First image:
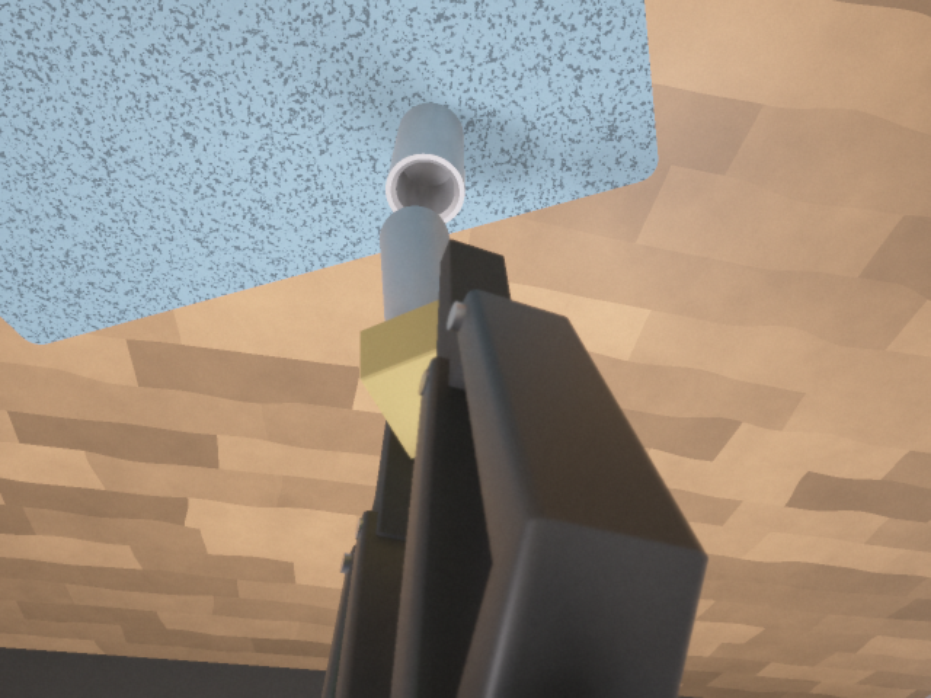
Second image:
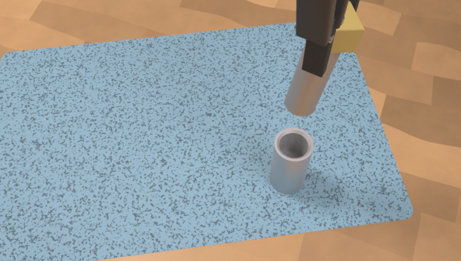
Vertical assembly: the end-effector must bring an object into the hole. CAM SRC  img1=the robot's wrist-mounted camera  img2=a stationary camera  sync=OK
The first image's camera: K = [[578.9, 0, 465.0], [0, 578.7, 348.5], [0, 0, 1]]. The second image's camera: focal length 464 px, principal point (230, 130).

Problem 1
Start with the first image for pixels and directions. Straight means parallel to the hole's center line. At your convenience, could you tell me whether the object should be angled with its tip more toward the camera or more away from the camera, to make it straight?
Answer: Toward
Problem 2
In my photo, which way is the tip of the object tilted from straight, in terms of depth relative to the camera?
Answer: Away from the camera
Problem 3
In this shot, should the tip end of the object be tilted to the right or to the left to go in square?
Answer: It should be tilted to the right.
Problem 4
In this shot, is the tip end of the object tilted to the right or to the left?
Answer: It's tilted to the left.
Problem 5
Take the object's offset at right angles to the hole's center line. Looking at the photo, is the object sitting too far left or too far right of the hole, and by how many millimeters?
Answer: Too far left, 2.3 mm
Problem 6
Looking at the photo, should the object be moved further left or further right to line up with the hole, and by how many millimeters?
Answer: Further right, 2.3 mm
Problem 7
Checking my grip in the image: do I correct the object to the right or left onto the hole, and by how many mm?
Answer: Right, 2.3 mm
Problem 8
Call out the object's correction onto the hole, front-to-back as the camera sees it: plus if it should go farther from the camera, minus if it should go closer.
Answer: +5.2 mm
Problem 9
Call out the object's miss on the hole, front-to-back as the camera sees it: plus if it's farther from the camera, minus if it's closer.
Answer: -5.2 mm
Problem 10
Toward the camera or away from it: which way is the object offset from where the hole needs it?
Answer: Toward
